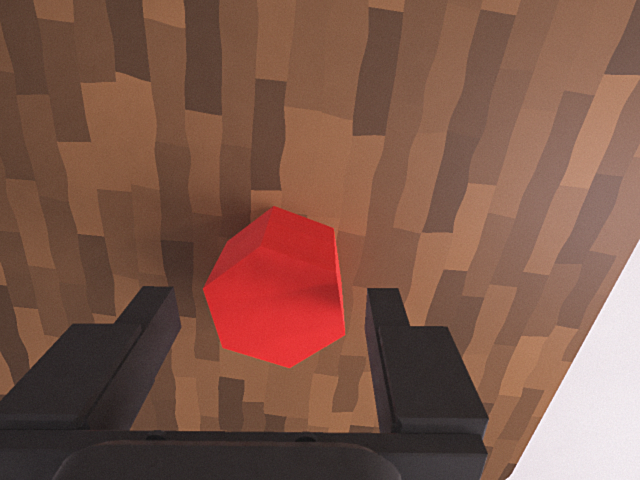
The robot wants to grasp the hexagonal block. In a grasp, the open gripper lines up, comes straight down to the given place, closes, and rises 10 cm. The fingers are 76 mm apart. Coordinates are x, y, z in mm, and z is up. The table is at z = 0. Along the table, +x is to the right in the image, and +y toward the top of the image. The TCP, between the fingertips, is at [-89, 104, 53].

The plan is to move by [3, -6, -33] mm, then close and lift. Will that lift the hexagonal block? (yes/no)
yes

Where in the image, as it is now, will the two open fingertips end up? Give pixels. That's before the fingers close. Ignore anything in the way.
[209, 273] and [363, 274]

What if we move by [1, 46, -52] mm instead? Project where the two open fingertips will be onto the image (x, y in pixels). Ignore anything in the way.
[202, 160] and [361, 161]

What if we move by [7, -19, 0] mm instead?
[203, 341] and [379, 342]

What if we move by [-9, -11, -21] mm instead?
[179, 296] and [340, 298]

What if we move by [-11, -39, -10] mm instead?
[175, 358] and [335, 360]

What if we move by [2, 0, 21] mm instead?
[165, 339] and [377, 340]

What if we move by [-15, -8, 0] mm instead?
[146, 320] and [328, 321]

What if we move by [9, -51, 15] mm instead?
[207, 421] and [383, 423]
